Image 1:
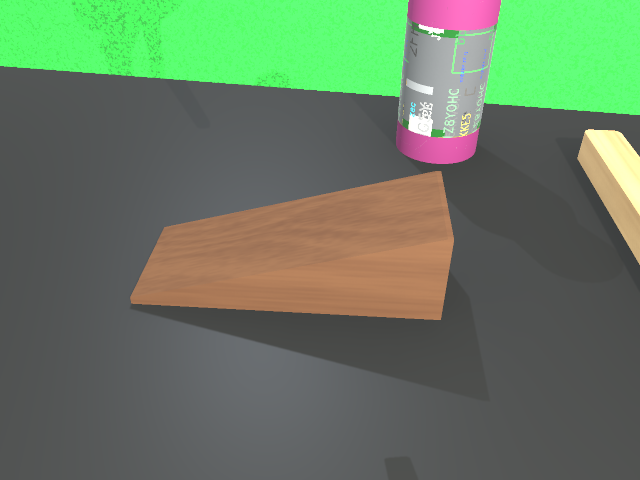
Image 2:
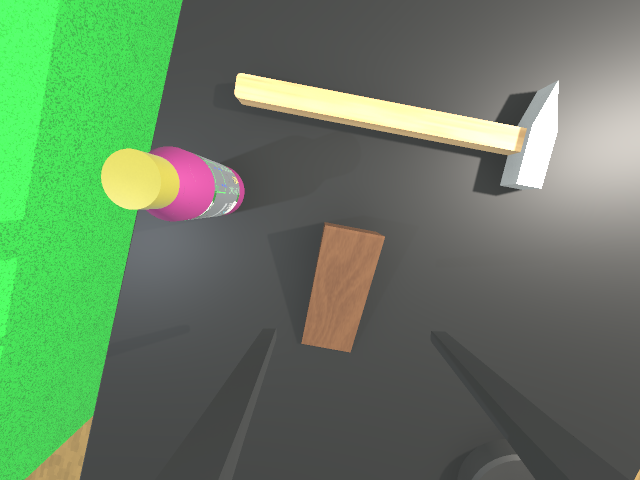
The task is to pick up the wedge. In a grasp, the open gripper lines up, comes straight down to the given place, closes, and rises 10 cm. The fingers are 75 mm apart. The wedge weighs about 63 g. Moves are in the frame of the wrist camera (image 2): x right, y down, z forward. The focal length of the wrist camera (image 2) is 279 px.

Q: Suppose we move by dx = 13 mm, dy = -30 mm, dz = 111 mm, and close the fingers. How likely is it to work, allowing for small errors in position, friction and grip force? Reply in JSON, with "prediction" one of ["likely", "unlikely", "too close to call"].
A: {"prediction": "likely"}

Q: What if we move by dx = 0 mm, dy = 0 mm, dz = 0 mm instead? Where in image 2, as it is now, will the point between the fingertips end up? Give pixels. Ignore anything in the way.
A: (353, 334)

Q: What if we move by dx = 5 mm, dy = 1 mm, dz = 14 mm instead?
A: (359, 327)
